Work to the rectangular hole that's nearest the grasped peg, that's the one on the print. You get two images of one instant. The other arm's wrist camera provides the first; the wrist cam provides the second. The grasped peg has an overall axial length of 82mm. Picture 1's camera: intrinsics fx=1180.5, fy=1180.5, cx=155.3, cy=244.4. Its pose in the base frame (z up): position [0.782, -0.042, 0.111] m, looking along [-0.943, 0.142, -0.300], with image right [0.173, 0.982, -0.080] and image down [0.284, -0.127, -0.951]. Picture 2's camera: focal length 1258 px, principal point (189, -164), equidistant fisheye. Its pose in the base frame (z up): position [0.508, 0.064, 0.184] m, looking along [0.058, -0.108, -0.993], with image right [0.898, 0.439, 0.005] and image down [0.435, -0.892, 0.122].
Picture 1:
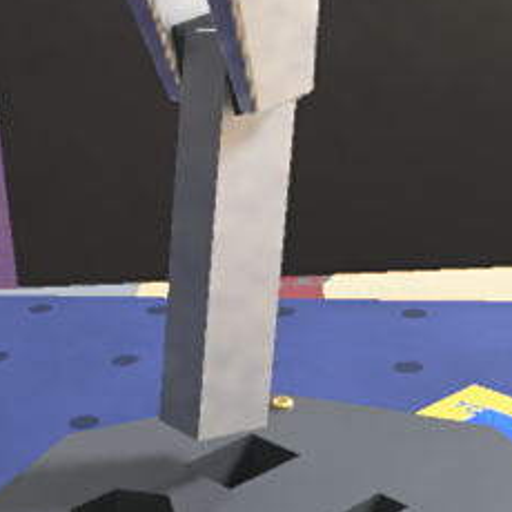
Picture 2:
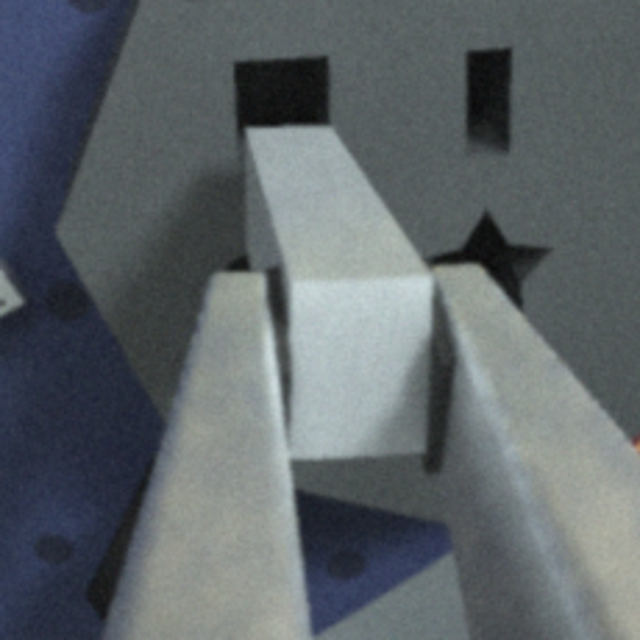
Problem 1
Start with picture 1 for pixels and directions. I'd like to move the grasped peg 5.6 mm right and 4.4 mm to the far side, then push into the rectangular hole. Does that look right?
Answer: No. Tilt the grasped peg's tail end 8° left and 6° to the near side, pivoting on its leading end. Turn it 2° counterclockwise, as seen from its tail end. Then make that move, and push it straight in.
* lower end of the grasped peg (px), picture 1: (212, 423)
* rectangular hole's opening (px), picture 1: (241, 460)
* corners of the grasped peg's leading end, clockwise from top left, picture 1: (158, 420), (226, 406), (266, 426), (198, 440)
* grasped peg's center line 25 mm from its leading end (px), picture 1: (221, 309)
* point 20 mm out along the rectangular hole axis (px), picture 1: (236, 376)
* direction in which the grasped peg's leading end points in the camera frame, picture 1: [-0.06, 0.98, 0.20]
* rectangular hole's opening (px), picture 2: (283, 118)
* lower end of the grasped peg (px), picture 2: (288, 184)
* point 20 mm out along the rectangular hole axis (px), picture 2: (293, 162)
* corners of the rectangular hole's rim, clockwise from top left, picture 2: (233, 61), (328, 55), (331, 172), (238, 178)
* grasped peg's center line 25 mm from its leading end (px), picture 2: (303, 223)
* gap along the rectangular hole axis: 11.5 mm
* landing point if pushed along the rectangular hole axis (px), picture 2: (282, 158)
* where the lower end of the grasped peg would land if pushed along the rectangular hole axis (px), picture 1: (216, 471)
